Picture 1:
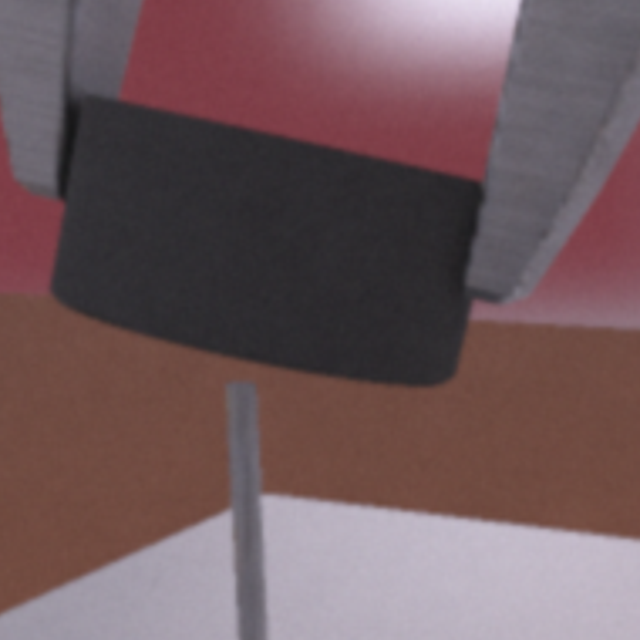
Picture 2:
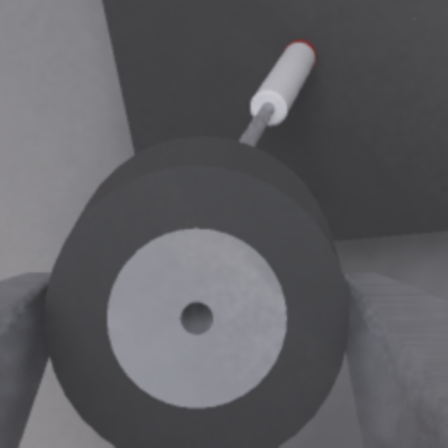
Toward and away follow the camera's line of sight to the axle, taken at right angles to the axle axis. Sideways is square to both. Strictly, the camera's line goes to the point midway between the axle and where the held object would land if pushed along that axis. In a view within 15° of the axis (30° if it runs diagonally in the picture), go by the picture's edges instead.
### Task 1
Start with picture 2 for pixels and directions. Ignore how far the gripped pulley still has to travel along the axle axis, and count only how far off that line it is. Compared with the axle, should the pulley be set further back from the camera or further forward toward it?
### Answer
Further forward

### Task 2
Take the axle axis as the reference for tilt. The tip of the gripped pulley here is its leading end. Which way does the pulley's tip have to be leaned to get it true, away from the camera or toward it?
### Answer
Toward

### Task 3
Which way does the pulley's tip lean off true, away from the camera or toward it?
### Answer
Away

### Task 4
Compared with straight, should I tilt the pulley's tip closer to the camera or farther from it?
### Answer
Closer to the camera.

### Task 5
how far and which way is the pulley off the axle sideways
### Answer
4.0 mm right

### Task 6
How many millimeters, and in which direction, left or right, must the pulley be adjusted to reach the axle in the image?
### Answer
4.0 mm, left

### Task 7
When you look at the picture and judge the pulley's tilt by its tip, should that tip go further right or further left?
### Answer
The tip should go further right.

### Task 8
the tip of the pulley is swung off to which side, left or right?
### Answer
left
